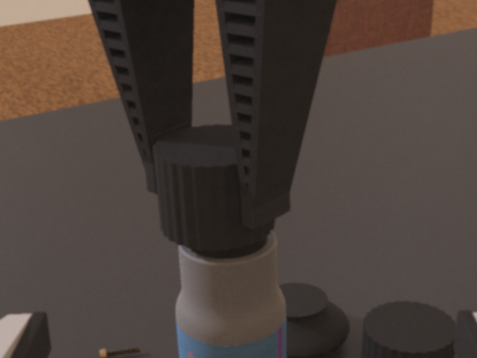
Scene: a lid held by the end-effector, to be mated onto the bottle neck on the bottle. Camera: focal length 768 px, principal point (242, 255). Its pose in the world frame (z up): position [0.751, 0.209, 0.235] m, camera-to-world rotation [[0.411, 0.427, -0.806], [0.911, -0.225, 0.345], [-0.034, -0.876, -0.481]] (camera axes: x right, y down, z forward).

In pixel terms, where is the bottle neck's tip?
(227, 239)
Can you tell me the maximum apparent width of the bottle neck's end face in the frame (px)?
94 px
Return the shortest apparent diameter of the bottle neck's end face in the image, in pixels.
44 px
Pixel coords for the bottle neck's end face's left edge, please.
(180, 241)
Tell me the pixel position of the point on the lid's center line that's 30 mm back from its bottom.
(213, 148)
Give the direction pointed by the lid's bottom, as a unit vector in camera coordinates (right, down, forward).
[0.03, 0.88, 0.48]
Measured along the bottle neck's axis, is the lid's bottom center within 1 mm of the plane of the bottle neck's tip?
no
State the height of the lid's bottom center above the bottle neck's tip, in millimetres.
6 mm
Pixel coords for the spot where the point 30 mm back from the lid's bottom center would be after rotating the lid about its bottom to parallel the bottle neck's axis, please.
(213, 148)
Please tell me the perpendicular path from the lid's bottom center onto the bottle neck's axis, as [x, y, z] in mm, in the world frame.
[3.8, 1.9, 0.0]
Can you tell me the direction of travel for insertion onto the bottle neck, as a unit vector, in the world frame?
[0.00, 0.00, -1.00]
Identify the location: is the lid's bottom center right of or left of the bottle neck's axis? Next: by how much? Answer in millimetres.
left, 3 mm
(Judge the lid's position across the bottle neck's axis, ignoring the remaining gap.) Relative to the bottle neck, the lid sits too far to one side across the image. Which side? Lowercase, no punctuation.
left
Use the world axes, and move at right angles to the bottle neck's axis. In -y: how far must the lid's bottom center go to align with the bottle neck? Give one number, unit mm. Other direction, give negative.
-2
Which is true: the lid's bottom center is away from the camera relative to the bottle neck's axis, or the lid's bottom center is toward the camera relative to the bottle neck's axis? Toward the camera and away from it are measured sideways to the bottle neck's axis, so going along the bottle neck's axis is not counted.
away
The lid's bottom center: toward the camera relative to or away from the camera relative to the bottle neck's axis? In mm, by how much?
away, 3 mm
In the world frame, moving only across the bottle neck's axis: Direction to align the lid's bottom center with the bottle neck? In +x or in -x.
+x
